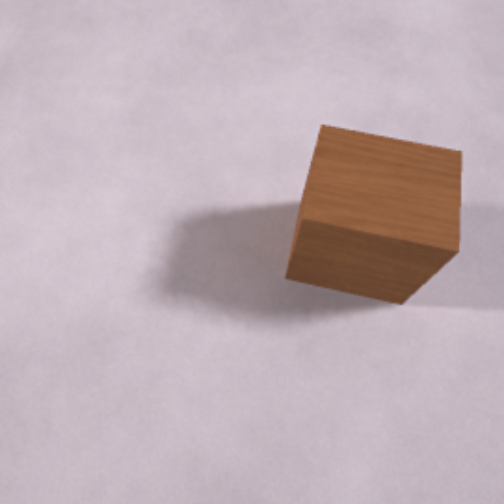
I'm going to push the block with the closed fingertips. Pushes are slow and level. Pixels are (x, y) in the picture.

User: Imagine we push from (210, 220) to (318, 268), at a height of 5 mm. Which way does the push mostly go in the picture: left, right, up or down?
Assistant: right

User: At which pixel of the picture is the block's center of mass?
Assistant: (364, 221)

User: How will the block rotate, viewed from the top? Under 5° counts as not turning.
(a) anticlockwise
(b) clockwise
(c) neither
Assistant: a
